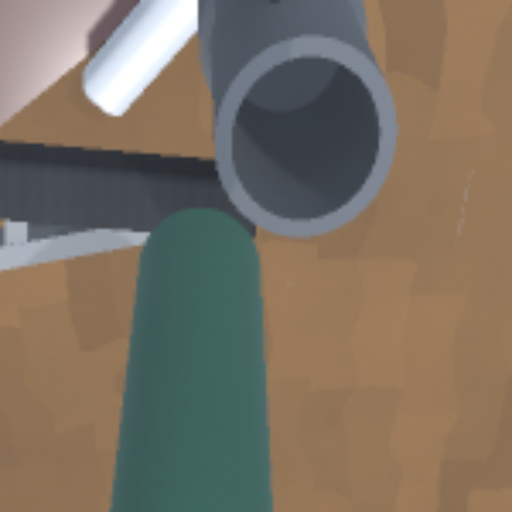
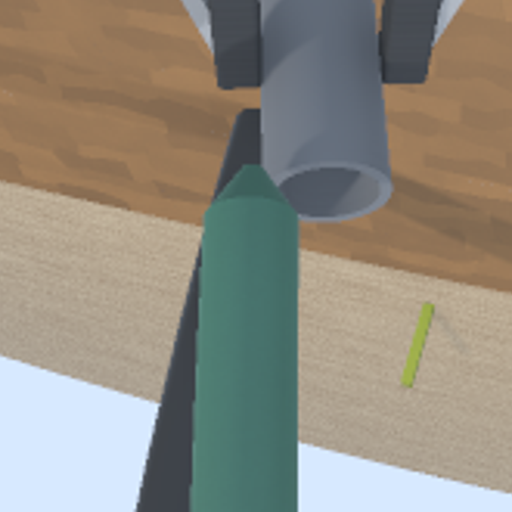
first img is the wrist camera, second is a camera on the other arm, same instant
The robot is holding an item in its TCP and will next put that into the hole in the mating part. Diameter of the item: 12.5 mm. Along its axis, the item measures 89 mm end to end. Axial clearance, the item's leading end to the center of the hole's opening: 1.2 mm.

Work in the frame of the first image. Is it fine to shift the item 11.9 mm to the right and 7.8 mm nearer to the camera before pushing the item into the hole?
Not yet. Swing the item's back end 2° nearer to the camera, pivoting on its leading end. Then make that move, and push it straight in.
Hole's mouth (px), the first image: (305, 141)
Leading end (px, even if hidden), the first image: (200, 243)
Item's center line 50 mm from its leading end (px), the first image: (192, 493)
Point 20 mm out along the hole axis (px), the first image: (319, 205)
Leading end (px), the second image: (252, 169)
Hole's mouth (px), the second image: (327, 193)
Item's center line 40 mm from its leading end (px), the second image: (245, 463)
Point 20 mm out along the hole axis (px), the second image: (335, 324)
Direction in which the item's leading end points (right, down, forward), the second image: [-0.01, -0.87, 0.50]
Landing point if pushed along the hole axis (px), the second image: (252, 162)
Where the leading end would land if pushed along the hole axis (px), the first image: (200, 239)
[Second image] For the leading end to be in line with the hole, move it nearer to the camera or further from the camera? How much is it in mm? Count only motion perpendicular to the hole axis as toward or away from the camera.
Further, 9.9 mm
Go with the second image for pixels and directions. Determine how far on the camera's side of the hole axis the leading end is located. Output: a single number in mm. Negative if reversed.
+9.9
